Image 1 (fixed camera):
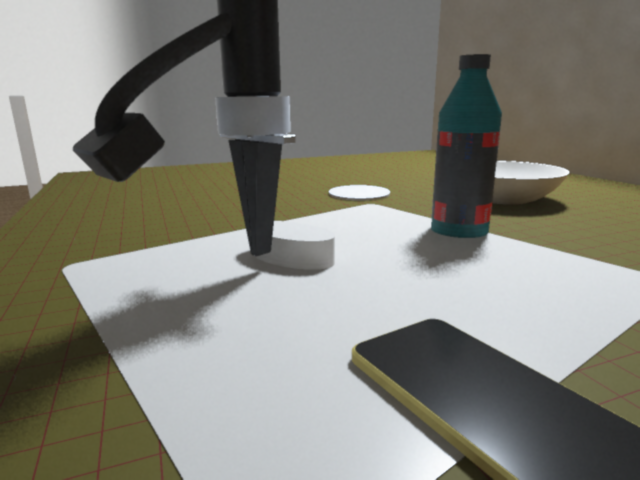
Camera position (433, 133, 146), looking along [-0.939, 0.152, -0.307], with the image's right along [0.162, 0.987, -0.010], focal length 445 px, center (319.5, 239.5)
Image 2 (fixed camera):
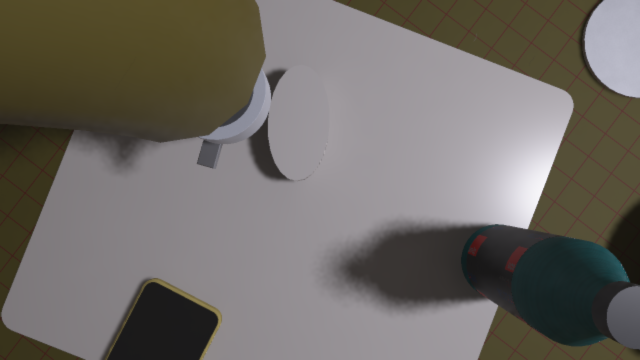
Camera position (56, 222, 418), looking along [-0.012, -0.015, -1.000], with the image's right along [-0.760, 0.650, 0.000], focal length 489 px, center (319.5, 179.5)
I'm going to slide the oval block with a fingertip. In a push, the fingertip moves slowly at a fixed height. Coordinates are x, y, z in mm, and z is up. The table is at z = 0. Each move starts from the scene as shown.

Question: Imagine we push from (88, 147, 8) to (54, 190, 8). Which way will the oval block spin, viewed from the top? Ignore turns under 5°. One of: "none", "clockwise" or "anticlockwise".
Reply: anticlockwise

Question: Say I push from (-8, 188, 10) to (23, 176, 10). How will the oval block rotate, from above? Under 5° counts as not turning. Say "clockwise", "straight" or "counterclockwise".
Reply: straight

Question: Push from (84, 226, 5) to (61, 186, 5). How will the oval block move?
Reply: It slides, and turns clockwise by about 5° (seen from above).

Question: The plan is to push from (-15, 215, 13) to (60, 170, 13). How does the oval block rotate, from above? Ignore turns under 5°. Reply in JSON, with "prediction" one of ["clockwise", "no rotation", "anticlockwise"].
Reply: {"prediction": "clockwise"}

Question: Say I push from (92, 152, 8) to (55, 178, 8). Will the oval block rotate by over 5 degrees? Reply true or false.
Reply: true

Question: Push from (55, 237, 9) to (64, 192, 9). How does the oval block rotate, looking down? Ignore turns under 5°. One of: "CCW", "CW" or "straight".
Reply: CW

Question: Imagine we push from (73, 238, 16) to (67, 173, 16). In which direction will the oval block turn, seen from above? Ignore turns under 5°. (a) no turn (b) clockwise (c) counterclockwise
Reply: b

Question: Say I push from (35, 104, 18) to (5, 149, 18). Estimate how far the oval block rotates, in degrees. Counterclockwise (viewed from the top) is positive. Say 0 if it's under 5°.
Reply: -29
